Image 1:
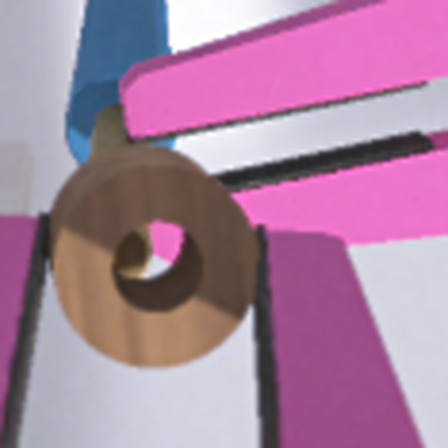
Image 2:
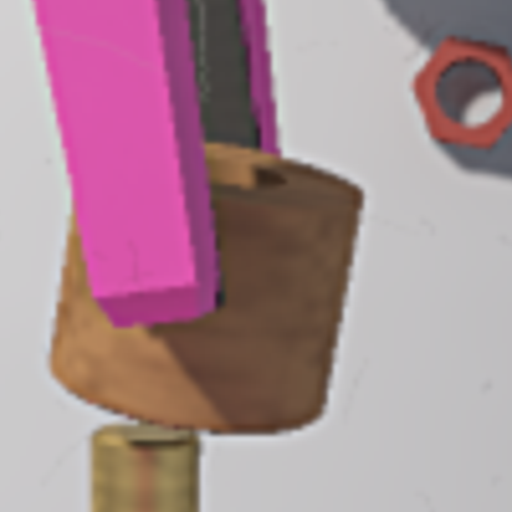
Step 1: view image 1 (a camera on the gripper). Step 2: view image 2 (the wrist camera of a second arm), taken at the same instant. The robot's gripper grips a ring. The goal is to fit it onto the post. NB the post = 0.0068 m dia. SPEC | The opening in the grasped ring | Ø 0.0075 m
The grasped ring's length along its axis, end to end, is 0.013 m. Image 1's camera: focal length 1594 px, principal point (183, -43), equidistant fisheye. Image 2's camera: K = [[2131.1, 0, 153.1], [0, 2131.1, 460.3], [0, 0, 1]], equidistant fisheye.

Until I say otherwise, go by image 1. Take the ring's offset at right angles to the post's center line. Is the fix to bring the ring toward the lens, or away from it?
Away from the lens, 2.8 mm.
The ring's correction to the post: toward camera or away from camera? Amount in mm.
Away from camera, 2.8 mm.
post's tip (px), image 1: (115, 254)
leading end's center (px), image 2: (186, 388)
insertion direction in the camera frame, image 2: [-0.03, 0.98, 0.20]
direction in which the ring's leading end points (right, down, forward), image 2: [-0.15, 0.93, 0.32]
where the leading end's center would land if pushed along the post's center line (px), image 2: (184, 440)
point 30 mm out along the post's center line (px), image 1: (109, 392)
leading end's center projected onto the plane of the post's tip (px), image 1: (140, 225)
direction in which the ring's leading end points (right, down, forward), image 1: [-0.13, -0.02, 0.99]
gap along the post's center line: 3.1 mm
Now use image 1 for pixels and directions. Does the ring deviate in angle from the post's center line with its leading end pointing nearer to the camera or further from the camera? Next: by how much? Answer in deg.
9° further
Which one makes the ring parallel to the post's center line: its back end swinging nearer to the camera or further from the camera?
further
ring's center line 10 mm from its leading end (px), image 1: (152, 259)
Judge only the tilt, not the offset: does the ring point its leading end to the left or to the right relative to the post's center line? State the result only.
left
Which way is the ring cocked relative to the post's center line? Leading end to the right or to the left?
left
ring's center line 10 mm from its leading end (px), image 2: (213, 227)
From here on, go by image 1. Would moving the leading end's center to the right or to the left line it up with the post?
left
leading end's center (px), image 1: (140, 237)
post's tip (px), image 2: (146, 430)
